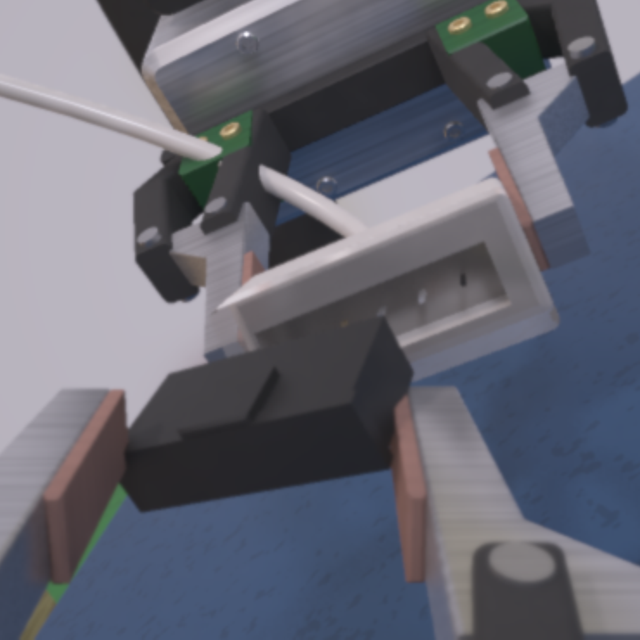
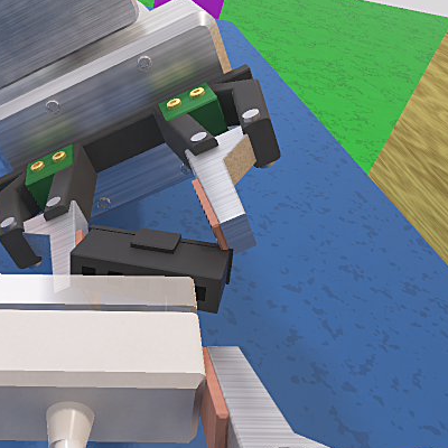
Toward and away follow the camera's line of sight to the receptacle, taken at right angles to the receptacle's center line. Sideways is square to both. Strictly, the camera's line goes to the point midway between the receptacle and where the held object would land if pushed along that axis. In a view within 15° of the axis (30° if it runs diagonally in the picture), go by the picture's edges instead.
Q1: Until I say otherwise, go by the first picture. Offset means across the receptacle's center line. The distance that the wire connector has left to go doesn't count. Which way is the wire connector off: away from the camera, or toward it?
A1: away

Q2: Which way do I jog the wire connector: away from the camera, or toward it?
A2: toward

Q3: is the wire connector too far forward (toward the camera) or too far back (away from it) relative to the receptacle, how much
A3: too far back, 9.4 mm

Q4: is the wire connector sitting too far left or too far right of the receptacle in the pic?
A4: too far left

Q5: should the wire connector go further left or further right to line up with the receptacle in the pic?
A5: further right

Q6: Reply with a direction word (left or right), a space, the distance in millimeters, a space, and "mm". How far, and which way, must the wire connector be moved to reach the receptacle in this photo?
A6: right 7.9 mm

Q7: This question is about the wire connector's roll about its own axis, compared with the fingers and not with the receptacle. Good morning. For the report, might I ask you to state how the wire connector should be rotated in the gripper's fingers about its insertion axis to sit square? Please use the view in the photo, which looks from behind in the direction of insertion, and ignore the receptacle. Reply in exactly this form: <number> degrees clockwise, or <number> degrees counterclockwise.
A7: 28 degrees clockwise

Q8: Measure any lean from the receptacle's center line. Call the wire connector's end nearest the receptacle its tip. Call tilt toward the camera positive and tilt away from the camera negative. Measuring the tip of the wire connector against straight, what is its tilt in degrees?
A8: +22°
